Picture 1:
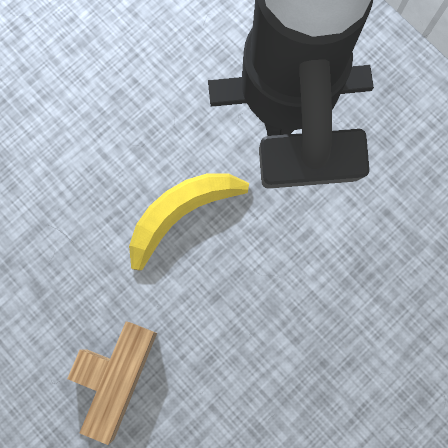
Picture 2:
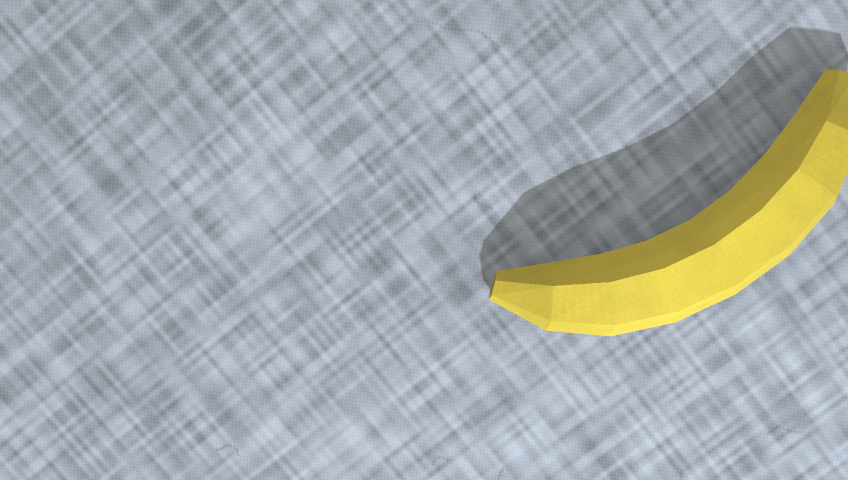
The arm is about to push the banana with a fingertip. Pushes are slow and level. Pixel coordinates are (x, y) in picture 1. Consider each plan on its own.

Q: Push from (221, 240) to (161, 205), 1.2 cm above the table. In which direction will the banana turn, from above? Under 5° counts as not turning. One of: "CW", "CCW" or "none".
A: CW

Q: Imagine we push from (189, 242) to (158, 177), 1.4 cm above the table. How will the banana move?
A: It slides, and turns clockwise by about 35° (seen from above).

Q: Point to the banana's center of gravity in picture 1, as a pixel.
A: (179, 208)

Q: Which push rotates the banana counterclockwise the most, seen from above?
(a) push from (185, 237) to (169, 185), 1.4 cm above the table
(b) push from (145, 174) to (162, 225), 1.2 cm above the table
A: (b)
